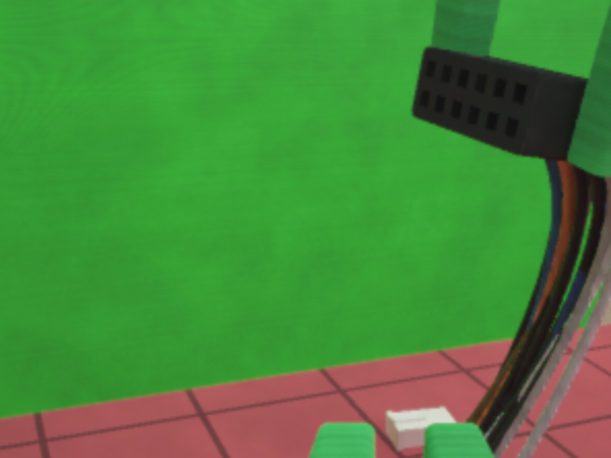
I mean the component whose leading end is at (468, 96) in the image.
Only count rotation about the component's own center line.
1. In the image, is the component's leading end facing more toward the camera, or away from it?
toward
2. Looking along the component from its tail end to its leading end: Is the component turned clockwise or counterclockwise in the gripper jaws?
clockwise
